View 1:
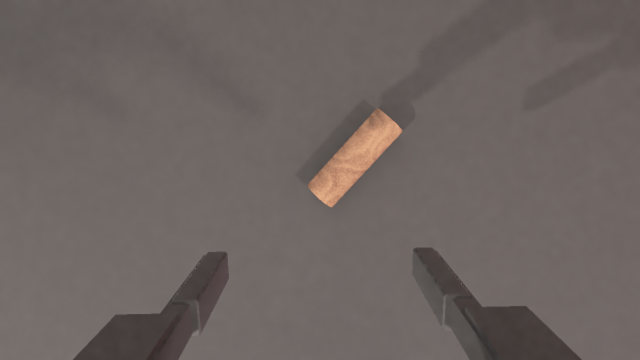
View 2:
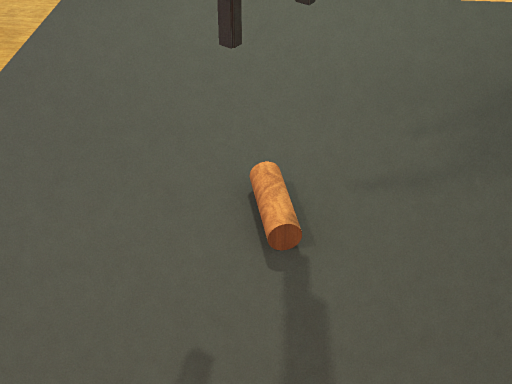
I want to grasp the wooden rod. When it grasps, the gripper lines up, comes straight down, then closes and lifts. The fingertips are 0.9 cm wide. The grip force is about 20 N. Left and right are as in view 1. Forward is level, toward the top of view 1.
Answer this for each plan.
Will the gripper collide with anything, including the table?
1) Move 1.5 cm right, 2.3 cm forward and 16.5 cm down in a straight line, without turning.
Yes
